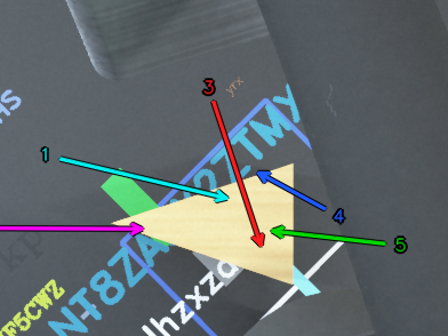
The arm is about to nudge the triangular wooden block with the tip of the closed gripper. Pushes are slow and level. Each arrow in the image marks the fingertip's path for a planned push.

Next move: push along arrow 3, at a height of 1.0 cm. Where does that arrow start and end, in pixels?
From [213, 102] to [260, 244]

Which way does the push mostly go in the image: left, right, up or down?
down

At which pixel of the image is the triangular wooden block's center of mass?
[229, 223]

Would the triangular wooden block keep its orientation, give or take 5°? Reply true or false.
false
